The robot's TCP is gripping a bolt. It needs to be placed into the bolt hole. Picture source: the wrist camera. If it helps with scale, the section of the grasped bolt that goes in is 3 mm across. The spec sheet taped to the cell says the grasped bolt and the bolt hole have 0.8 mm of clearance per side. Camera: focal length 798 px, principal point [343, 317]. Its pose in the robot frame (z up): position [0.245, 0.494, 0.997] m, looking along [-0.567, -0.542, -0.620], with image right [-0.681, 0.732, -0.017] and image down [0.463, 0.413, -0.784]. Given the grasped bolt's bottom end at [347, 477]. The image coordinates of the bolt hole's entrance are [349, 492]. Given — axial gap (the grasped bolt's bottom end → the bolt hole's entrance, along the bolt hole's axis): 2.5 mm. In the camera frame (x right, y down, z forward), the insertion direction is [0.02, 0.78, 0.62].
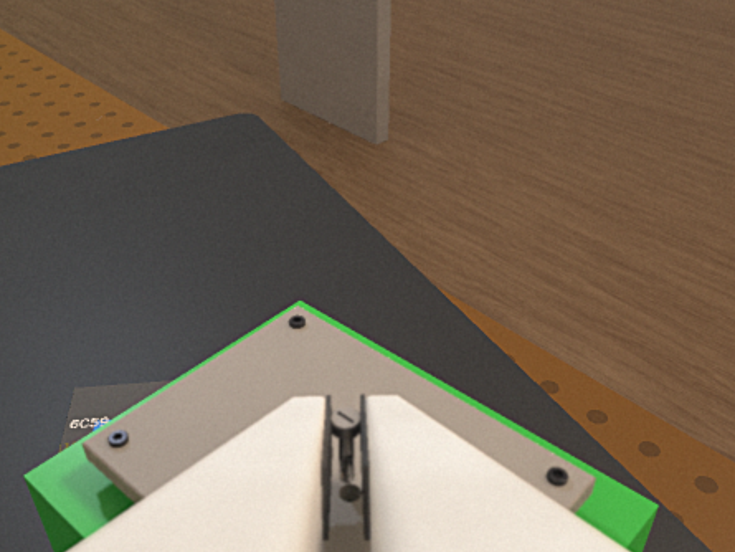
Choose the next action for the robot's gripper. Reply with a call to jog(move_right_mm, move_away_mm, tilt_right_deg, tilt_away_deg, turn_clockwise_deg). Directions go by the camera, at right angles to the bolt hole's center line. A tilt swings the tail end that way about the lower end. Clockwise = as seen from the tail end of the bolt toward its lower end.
jog(0.5, -1.7, 0, 1, 0)

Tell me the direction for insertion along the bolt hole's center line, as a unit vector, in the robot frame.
[0.00, 0.00, -1.00]

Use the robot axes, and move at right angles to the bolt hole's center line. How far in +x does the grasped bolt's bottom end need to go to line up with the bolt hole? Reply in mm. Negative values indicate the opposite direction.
+1

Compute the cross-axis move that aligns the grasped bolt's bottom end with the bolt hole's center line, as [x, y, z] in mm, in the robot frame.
[0.9, 1.5, 0.0]

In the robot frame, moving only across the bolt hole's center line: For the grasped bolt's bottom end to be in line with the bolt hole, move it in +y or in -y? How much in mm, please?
2 mm +y
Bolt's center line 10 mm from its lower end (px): [346, 442]
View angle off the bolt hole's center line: 39 deg
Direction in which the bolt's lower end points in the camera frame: [0.02, 0.77, 0.63]
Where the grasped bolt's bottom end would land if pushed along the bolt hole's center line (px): [347, 486]
